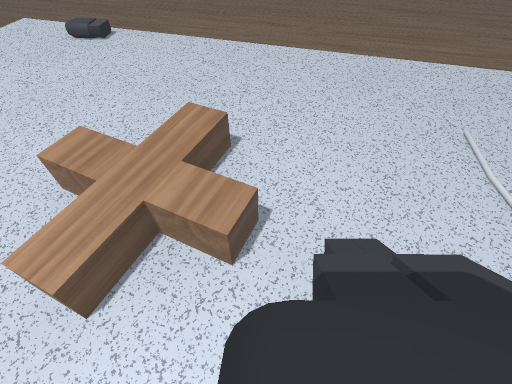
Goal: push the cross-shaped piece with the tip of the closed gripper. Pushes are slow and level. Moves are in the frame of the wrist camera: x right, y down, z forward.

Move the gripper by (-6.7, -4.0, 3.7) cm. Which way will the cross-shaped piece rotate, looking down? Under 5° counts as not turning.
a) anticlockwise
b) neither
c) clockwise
a
